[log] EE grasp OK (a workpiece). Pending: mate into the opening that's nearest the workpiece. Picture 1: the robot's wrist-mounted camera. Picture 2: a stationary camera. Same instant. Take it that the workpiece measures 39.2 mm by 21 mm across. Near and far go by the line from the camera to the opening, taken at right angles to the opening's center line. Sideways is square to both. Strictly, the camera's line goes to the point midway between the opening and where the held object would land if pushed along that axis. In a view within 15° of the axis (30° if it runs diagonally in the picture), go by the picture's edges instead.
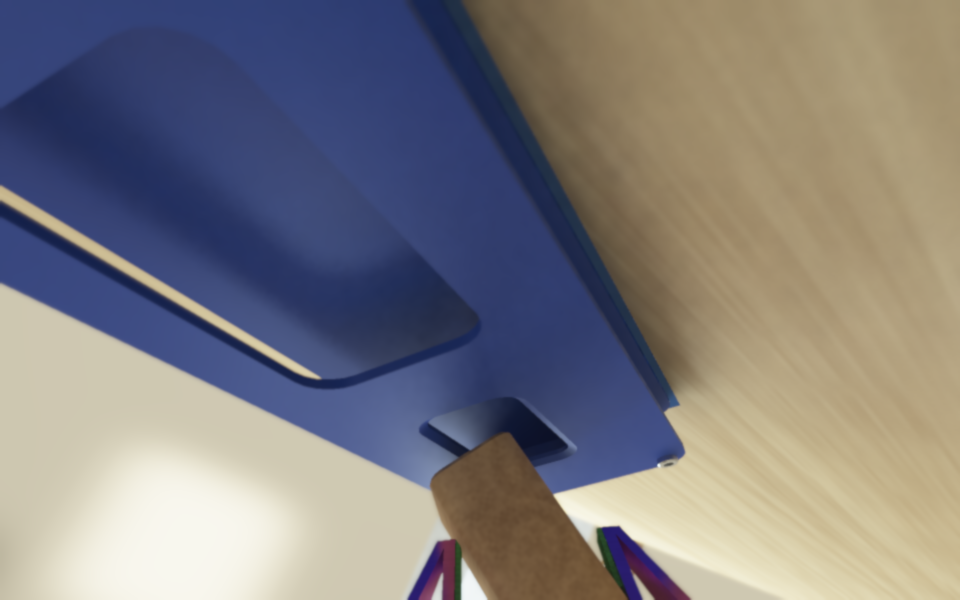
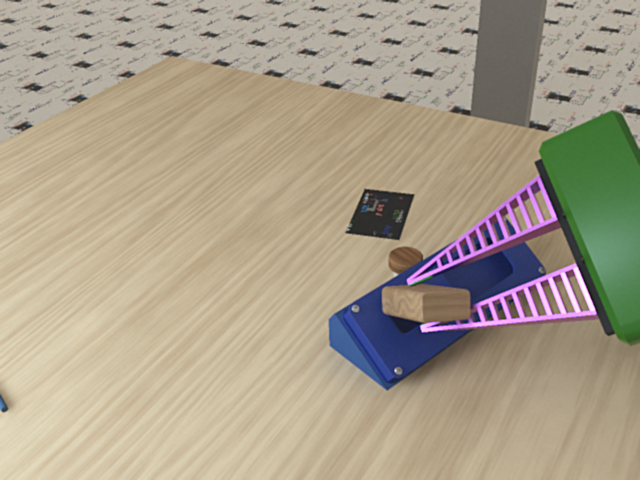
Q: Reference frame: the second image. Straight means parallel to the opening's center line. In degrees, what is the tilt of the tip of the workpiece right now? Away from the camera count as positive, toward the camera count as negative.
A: +16°
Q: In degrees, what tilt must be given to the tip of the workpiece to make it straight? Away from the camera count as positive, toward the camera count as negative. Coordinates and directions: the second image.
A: -16°
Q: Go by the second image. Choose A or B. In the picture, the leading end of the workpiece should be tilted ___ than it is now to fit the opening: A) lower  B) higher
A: A
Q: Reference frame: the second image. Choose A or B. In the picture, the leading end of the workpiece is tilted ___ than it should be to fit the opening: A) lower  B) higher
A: B
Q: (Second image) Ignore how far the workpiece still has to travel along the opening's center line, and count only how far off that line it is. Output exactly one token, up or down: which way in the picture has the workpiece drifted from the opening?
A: up
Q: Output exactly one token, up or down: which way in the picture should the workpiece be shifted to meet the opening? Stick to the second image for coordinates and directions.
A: down
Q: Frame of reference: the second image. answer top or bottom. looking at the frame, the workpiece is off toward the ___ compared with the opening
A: top
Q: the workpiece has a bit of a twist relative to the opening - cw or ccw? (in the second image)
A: cw
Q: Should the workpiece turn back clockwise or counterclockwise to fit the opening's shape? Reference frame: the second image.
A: counterclockwise
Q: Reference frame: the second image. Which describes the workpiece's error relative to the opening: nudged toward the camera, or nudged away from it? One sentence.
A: It's nudged toward the camera.
